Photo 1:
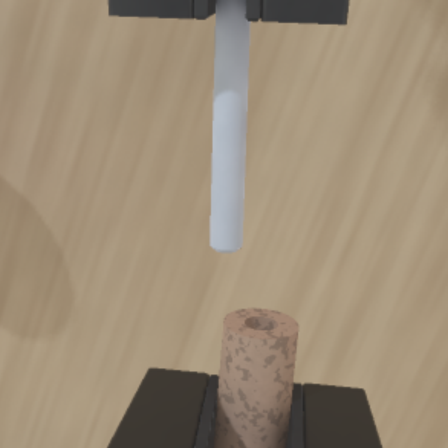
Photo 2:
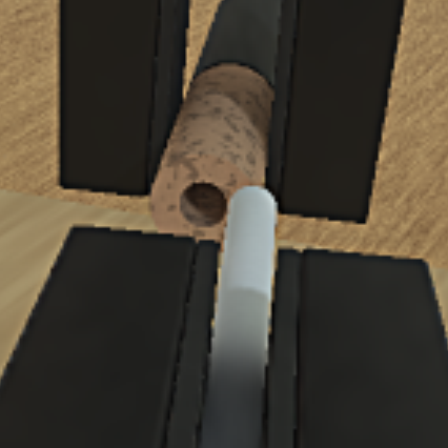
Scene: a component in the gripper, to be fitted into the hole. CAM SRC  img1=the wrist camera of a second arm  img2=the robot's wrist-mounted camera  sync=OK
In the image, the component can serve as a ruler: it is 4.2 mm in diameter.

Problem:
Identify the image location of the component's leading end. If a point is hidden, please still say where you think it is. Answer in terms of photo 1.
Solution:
(226, 249)
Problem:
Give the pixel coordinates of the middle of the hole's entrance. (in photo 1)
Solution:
(261, 323)
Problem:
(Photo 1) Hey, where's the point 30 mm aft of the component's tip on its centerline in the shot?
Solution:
(233, 11)
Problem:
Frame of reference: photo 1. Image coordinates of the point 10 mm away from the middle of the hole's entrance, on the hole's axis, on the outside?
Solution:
(267, 255)
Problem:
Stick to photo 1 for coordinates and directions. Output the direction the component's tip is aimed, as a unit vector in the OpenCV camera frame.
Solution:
[-0.03, 0.96, 0.26]
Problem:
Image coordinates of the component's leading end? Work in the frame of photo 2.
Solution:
(252, 205)
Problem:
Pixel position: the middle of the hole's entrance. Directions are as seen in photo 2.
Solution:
(203, 204)
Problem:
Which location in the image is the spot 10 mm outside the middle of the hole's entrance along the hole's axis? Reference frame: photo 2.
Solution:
(191, 248)
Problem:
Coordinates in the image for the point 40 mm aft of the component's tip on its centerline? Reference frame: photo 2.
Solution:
(230, 444)
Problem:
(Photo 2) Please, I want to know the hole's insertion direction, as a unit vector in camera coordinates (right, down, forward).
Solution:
[0.09, -0.22, 0.97]
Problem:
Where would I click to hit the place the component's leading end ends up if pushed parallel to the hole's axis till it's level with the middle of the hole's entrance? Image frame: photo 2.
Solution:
(263, 153)
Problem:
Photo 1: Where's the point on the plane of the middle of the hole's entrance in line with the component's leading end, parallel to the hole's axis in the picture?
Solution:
(219, 337)
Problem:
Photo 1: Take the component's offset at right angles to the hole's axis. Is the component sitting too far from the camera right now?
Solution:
No
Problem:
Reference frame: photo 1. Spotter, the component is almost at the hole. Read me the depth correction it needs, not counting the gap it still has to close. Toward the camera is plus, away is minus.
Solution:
-6 mm
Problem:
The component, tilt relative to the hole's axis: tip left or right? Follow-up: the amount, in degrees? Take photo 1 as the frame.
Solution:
Right, 3°
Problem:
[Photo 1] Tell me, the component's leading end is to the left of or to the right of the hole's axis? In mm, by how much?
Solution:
Left, 6 mm
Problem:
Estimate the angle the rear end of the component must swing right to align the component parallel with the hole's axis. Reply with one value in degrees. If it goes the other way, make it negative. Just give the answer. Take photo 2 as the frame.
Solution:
-3
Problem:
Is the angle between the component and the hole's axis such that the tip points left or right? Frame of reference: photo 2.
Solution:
Left
